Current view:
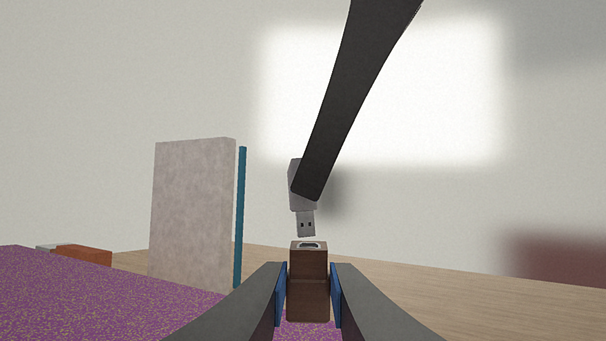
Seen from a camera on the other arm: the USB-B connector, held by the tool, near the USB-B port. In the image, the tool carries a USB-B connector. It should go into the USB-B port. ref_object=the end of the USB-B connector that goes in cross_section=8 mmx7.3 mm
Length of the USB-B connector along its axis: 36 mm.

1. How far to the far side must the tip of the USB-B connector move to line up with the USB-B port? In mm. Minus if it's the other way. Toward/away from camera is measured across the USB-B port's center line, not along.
-0.2
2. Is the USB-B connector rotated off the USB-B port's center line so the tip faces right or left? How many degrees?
5° right
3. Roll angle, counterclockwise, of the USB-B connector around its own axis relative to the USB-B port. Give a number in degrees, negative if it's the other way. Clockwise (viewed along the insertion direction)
9
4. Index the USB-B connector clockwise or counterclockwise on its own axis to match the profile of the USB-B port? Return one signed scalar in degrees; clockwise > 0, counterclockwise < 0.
9
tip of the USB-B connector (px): (305, 235)
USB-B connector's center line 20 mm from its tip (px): (302, 192)
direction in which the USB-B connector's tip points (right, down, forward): [0.08, 1.00, -0.03]
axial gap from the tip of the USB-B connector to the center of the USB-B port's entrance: 4.3 mm
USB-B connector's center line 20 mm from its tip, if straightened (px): (306, 193)
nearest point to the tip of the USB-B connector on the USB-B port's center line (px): (308, 236)
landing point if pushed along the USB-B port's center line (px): (305, 245)
